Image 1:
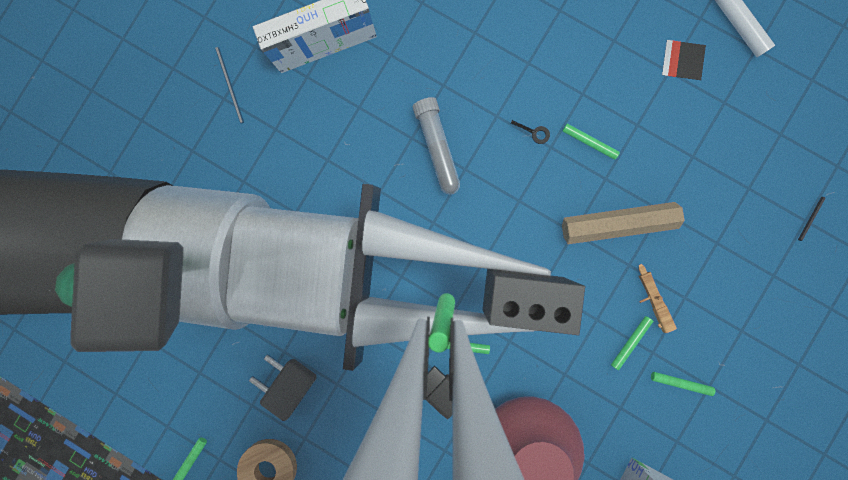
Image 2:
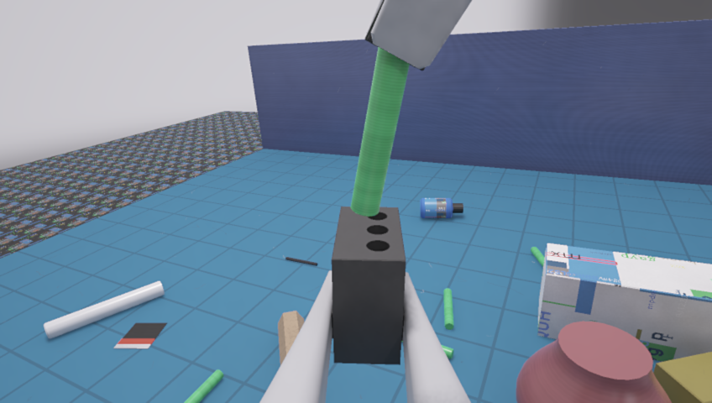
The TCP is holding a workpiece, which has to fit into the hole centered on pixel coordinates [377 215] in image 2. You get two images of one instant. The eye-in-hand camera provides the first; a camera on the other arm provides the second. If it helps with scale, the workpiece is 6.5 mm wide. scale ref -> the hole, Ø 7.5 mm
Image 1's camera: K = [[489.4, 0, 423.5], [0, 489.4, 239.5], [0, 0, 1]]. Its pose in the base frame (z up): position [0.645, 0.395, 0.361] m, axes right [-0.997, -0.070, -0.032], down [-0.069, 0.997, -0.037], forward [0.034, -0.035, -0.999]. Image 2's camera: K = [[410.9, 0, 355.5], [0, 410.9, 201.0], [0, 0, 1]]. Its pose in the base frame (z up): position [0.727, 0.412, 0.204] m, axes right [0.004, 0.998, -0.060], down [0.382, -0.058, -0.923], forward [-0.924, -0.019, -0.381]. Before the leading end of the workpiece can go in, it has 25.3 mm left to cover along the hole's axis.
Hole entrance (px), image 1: [562, 315]
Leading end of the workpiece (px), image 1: [446, 301]
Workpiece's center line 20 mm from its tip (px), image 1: [443, 318]
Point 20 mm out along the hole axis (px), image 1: [574, 323]
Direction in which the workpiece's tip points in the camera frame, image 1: [0.11, -0.18, 0.98]
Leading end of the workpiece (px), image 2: [364, 210]
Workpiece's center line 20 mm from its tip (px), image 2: [380, 125]
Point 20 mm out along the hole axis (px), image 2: [378, 164]
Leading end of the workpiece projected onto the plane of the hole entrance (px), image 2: [363, 302]
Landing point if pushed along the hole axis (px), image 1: [446, 292]
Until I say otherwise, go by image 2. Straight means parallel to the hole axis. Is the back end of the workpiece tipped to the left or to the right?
right
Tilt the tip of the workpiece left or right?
Right
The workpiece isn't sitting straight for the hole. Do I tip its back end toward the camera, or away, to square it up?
Away
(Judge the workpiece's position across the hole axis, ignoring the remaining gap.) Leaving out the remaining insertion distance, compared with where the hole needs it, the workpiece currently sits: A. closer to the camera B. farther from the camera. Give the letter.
A
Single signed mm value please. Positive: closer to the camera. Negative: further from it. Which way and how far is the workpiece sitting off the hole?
52.3
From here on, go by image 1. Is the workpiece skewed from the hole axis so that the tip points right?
Yes
